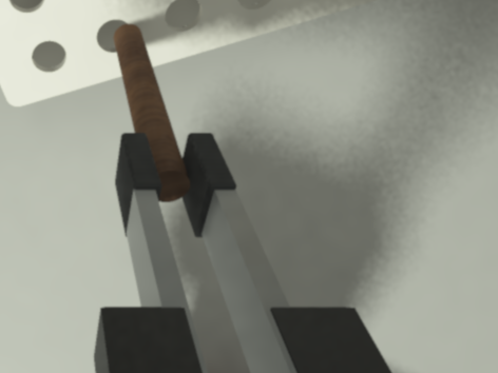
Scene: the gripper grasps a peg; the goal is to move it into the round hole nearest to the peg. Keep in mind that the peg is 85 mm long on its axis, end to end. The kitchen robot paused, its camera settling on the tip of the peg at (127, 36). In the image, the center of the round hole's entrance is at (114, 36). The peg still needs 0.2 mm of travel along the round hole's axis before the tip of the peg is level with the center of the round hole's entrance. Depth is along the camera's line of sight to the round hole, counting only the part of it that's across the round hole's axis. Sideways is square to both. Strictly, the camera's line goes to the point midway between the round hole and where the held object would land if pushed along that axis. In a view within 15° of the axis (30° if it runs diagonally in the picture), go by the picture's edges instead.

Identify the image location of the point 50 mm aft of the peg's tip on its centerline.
(147, 109)

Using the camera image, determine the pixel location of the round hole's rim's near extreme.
(109, 20)

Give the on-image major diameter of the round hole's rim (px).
37 px

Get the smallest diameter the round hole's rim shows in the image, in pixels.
32 px

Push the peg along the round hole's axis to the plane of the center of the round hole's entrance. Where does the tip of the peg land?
(127, 36)

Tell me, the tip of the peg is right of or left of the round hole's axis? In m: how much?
right, 0.0045 m

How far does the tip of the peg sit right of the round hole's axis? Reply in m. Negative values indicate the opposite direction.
0.0045

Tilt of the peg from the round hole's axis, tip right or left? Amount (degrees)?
right, 1 deg

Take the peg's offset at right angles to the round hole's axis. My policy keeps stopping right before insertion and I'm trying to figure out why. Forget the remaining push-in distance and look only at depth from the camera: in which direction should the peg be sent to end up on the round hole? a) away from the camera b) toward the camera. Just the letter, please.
b

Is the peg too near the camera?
No

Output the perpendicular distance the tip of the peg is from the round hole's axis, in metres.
0.0048 m

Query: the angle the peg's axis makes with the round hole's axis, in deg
1 deg
